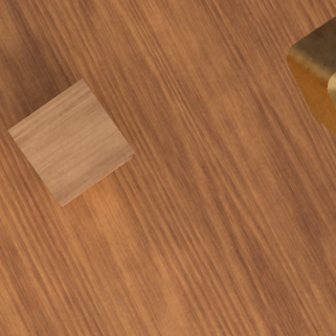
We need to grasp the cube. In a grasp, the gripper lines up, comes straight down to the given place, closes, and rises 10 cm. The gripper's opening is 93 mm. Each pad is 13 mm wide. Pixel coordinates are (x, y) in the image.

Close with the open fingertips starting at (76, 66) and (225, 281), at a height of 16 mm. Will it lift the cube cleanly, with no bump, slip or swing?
No
